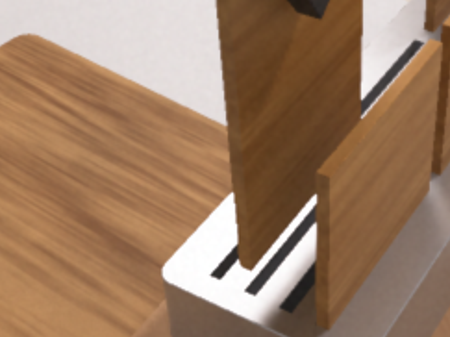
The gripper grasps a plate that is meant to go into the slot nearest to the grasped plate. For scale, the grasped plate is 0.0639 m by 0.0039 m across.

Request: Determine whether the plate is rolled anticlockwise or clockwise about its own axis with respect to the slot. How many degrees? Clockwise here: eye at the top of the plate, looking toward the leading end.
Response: 0 degrees

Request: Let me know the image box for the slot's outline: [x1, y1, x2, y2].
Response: [242, 160, 362, 297]

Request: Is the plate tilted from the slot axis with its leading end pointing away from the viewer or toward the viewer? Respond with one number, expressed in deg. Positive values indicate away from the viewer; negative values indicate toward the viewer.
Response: 0

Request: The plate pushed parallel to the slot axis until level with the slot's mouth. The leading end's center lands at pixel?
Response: (304, 226)

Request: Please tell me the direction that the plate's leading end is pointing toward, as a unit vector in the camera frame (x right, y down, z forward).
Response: [0.04, 0.76, 0.65]

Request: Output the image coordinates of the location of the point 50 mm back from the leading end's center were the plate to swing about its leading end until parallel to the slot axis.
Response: (301, 61)

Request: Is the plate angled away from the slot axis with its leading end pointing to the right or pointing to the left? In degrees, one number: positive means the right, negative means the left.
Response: 0

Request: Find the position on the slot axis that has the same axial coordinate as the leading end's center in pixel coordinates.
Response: (306, 197)

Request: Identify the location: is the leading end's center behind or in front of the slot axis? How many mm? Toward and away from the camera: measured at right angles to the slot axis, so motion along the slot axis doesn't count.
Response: In front, 1.1 mm

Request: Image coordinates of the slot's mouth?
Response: (306, 224)

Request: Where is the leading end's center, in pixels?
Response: (303, 199)

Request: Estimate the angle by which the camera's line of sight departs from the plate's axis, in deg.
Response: 47 degrees

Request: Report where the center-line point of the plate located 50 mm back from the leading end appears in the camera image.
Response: (300, 61)
